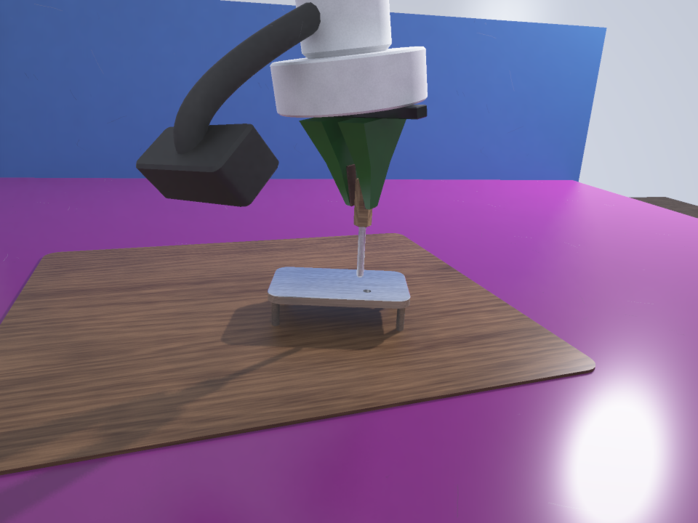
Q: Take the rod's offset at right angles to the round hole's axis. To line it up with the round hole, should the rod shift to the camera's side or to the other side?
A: the other side
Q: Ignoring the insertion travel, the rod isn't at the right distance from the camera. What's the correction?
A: Move it farther from the camera.
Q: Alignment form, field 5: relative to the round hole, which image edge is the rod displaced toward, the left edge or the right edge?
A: Left edge
